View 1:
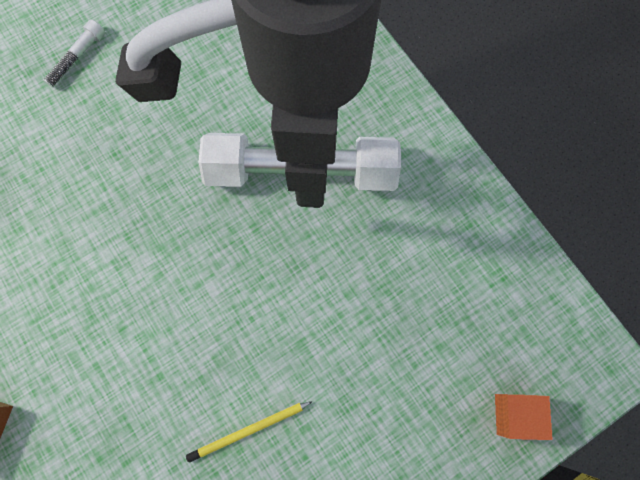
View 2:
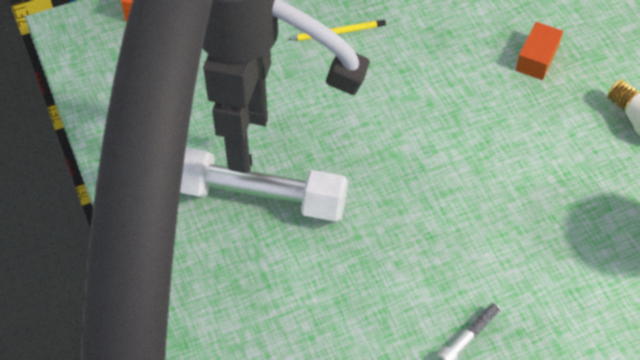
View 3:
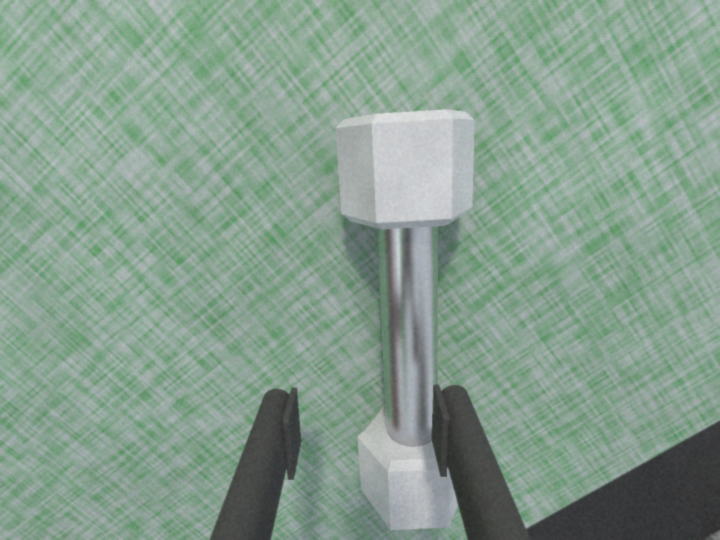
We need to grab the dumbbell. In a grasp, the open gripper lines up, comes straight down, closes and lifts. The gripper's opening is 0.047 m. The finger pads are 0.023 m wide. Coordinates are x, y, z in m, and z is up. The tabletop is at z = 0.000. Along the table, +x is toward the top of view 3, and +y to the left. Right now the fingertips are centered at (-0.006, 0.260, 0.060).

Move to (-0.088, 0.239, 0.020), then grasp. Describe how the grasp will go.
A finger hits the dumbbell on the way in.
